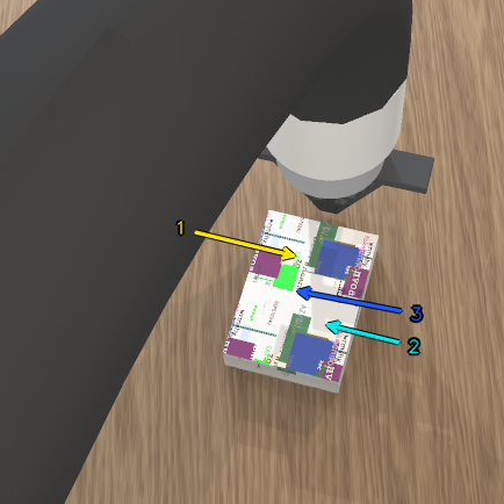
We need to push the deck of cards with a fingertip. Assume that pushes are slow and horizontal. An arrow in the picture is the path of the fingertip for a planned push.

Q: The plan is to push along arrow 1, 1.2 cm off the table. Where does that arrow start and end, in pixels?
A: From (196, 232) to (292, 255)

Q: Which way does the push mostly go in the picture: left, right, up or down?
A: right

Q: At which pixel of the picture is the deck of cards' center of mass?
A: (302, 299)

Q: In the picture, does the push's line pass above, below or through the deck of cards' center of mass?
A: Above it

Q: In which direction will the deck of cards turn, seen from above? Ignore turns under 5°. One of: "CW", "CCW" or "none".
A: CW
